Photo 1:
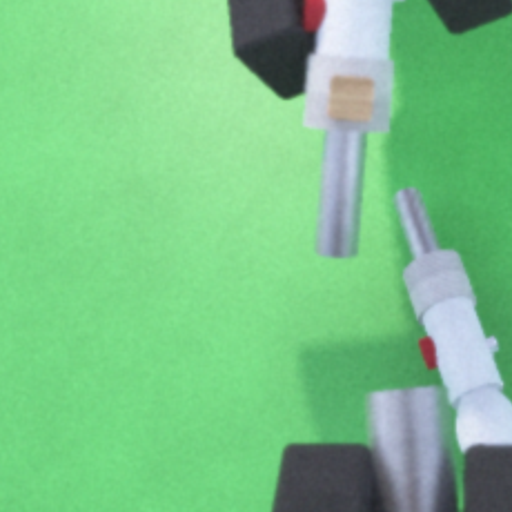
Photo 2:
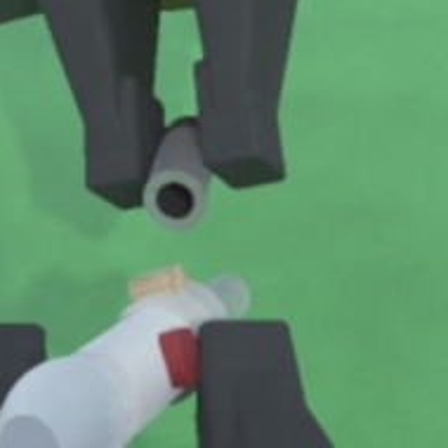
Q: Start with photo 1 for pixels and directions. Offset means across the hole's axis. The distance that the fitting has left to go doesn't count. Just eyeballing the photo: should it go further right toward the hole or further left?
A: It should go further right.
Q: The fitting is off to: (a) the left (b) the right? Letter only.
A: a
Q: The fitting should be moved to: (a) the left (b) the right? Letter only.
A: b
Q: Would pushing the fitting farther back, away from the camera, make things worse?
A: Yes
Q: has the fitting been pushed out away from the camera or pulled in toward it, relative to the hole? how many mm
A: pushed out away from the camera, 7.6 mm
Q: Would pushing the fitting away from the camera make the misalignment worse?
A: Yes
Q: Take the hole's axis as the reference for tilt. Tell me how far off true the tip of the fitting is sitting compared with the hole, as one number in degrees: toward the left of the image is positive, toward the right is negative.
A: 8°
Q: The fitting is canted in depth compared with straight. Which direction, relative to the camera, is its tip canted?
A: Away from the camera
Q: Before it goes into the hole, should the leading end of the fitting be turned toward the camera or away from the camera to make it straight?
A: toward
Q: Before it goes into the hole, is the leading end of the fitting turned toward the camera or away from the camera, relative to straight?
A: away
